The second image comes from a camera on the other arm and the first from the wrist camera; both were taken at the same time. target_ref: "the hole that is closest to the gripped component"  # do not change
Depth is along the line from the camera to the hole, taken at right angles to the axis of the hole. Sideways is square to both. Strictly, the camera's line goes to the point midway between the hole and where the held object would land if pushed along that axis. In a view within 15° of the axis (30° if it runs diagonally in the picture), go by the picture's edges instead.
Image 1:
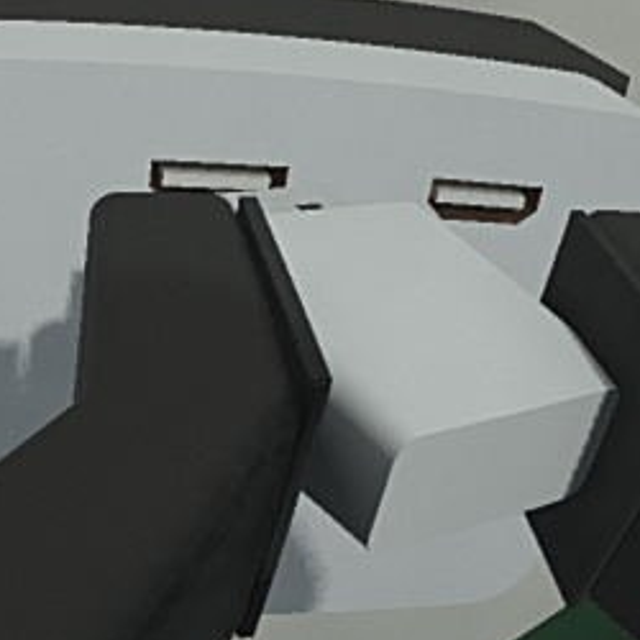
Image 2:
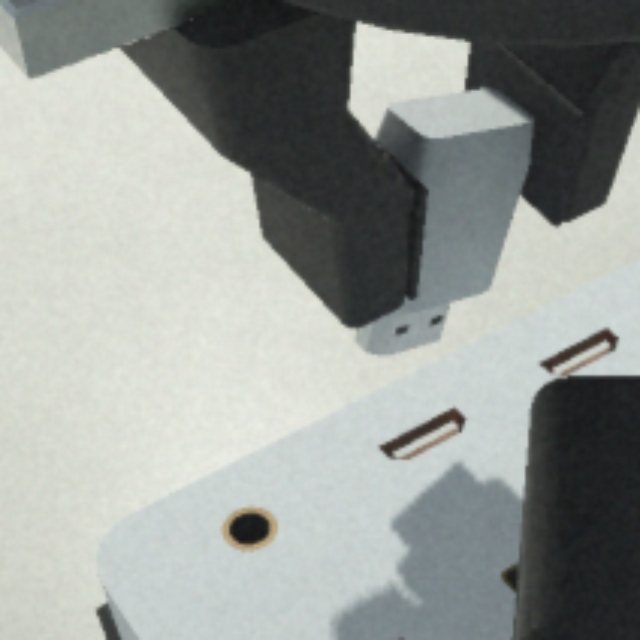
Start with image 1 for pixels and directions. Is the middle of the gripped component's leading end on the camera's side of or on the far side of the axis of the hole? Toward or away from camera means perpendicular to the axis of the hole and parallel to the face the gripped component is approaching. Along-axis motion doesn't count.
Camera's side
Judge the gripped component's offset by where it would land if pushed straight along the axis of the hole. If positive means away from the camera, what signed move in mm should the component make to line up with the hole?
+4.4 mm
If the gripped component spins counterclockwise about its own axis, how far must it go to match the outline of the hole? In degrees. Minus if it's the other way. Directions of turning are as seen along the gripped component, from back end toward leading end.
-2
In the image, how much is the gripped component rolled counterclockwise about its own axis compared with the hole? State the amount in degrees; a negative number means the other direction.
2
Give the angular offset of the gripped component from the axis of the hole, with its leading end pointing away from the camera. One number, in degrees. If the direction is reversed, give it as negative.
-8
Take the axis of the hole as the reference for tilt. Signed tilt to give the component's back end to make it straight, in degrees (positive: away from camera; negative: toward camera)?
-8°
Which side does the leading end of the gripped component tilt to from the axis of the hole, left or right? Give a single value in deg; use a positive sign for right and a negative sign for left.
-12
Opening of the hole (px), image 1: [218, 184]
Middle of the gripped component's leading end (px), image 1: [250, 213]
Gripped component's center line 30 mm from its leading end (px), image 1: [463, 428]
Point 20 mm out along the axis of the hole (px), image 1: [264, 279]
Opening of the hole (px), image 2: [426, 436]
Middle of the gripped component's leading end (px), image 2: [402, 340]
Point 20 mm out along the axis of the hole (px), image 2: [428, 338]
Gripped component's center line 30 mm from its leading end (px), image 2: [454, 144]
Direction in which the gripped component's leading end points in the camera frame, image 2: [-0.21, 0.68, 0.70]
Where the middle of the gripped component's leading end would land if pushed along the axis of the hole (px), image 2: [402, 421]
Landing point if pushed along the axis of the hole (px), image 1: [212, 143]
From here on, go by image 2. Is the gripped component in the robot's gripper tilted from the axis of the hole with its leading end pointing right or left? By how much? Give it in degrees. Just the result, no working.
Left, 12°
